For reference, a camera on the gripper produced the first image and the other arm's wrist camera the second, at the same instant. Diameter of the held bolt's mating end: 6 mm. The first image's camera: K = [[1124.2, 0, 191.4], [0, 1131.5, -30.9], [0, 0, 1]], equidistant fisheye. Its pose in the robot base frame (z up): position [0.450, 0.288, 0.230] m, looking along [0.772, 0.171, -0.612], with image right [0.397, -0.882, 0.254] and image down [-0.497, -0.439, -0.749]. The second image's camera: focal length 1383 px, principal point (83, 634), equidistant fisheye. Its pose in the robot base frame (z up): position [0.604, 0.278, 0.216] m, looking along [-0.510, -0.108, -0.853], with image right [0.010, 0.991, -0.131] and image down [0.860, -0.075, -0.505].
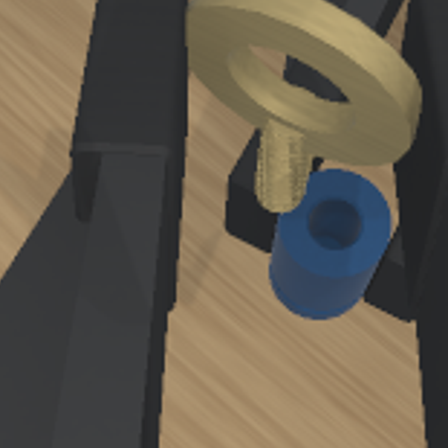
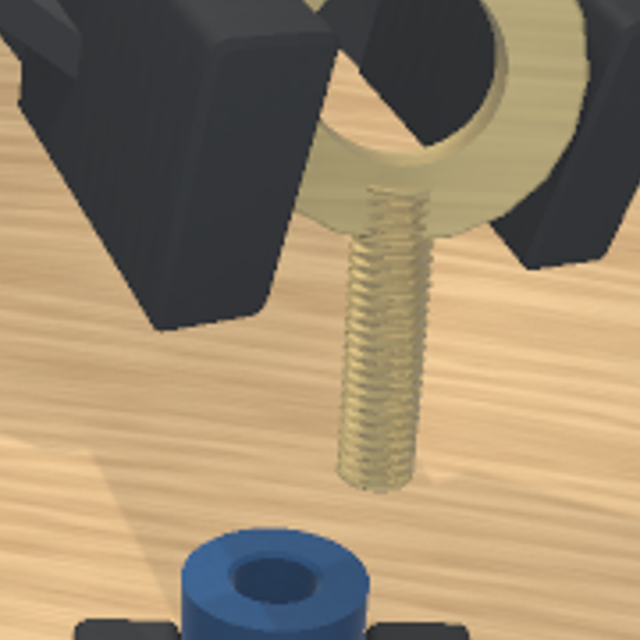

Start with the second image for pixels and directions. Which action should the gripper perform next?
Move the held bolt 7 mm left and 3 mm towards the camera. Then guide it straight in.
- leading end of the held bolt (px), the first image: (279, 190)
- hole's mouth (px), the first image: (335, 222)
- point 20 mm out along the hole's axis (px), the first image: (354, 163)
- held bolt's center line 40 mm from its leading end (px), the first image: (306, 29)
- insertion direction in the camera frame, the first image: [0.01, 0.52, 0.85]
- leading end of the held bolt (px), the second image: (374, 473)
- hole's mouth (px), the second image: (275, 576)
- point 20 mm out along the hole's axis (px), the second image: (286, 332)
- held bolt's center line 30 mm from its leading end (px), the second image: (400, 75)
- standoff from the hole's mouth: 8 mm
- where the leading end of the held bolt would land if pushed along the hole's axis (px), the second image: (366, 562)
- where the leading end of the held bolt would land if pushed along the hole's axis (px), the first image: (276, 211)
